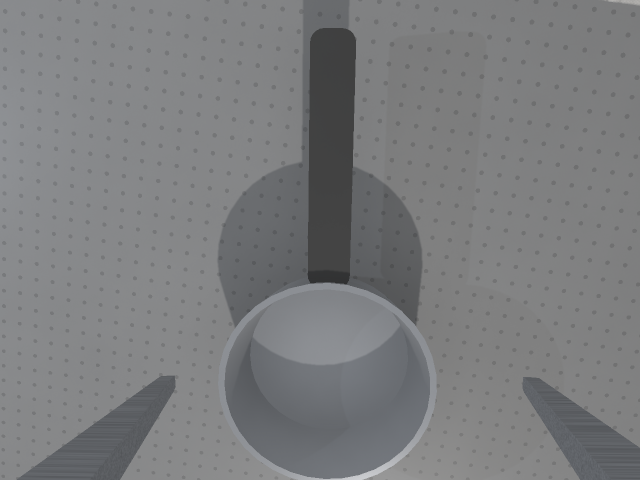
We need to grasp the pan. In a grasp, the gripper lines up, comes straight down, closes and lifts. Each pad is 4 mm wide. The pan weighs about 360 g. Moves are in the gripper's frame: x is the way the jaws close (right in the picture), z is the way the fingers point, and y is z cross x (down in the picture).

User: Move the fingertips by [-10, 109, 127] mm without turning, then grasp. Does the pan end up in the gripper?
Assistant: No

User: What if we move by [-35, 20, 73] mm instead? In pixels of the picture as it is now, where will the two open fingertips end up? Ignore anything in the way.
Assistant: [154, 342] and [374, 342]

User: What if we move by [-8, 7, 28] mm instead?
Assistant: [181, 360] and [467, 361]
